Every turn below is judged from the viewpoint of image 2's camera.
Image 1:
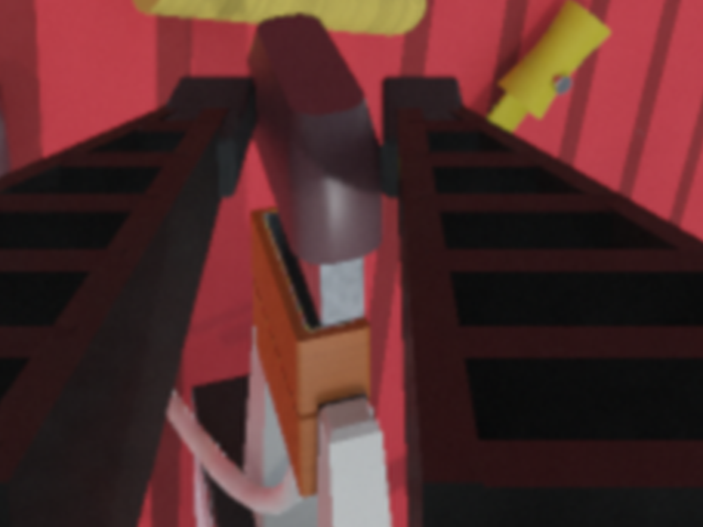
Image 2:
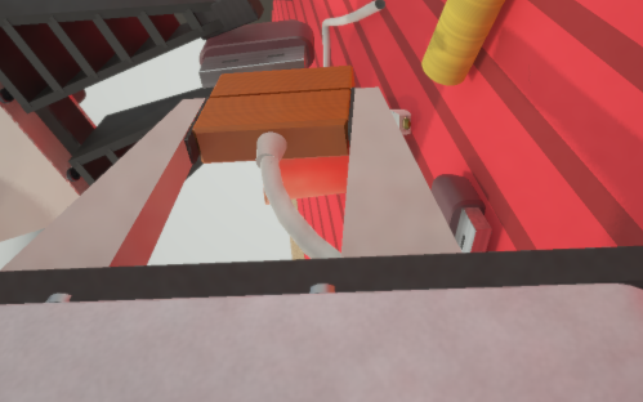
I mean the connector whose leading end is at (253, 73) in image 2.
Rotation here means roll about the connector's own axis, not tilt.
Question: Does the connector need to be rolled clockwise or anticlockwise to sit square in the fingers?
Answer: Anticlockwise
